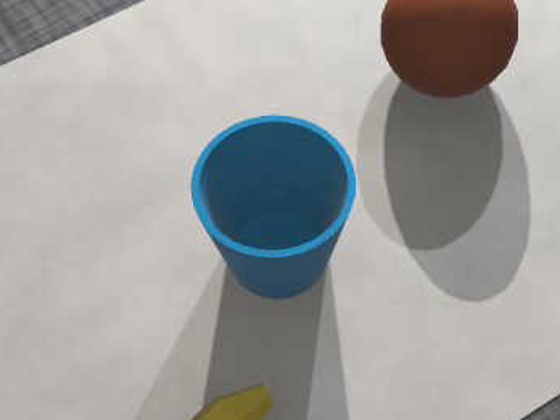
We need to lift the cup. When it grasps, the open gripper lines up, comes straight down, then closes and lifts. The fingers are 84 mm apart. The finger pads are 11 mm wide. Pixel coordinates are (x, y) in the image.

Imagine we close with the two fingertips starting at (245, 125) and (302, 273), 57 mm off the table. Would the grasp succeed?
Yes
